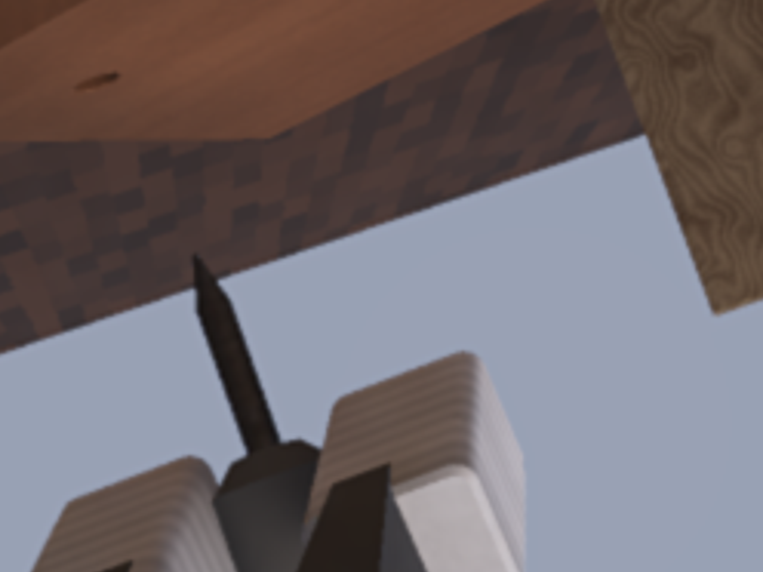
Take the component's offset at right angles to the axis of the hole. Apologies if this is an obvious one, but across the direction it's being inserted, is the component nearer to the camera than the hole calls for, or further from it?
nearer
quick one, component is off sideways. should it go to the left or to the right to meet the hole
to the left
